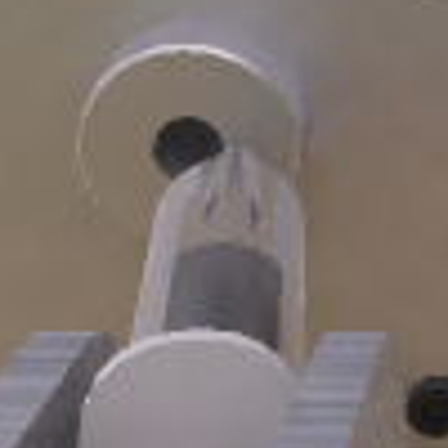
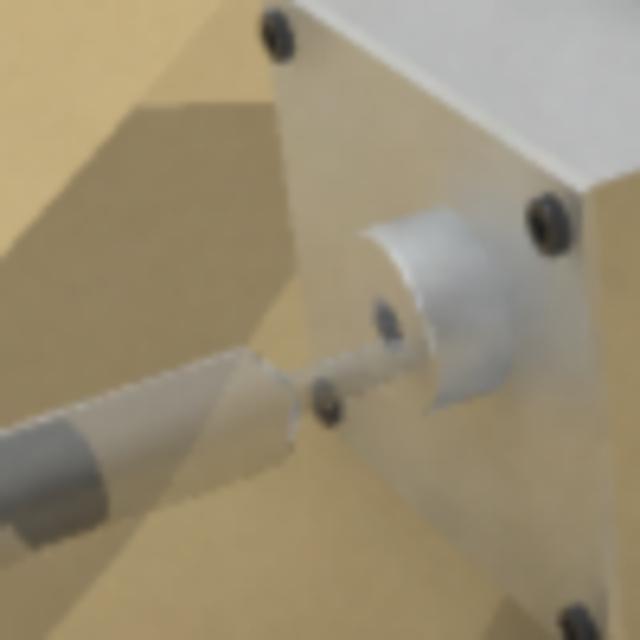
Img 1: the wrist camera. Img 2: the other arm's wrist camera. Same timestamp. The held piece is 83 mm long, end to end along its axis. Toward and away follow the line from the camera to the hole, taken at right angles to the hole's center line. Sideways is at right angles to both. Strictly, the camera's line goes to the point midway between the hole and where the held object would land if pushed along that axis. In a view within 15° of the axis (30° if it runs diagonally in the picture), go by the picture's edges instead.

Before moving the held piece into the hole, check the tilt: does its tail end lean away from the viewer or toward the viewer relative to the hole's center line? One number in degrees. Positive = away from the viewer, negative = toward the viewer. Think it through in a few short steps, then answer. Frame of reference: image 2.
Leading end at [405, 355]
30 mm back along its center line: [120, 457]
If it were straight, that would be at [107, 456]
The difference has a component of 9.9 px toward the viewer
At about 2.96 px/mm, that's 9.9 / 2.96 = 3.3 mm
Its tail end leans asin(3.3 / 30) = 6° that way, so its leading end points away from the viewer
So: -6
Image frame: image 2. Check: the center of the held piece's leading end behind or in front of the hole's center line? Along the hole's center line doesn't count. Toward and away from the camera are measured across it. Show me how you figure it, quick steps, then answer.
Image 2: leading end at [405, 355], hole at [387, 325]
Image 1: leading end at [236, 165], hole at [188, 150]
Let g be the gap along the axis, d the offset away from image 2's camera, and s the offset downward in image 2
s ≈ 3.1 mm
In image 2 it looks -0.7 mm out along the axis: 0.93 g + 0.37 d = -0.7
In image 1 it looks -0.3 mm out along the axis: 0.36 g + 0.77 d + 0.52 s = -0.3
Solving: g = 0.3 mm, d = -2.6 mm
So: in front
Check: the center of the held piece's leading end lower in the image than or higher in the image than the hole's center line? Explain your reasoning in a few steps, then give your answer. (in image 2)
Leading end at [405, 355], hole at [387, 325]
Gap along the axis ≈ 0.3 mm
Pushed straight in, it lands at [408, 354]
Its miss has a component of 33.3 px toward the bottom of the picture
Scale that way ≈ 10.79 px/mm
Offset = 33.3 / 10.79 = 3.1 mm
So: lower
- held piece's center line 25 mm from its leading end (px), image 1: [225, 267]
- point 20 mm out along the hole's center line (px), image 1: [147, 239]
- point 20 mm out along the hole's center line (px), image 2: [193, 390]
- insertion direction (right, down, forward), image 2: [0.87, -0.34, 0.37]
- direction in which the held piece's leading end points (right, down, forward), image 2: [0.81, -0.35, 0.47]
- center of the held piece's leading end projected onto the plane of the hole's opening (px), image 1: [236, 164]
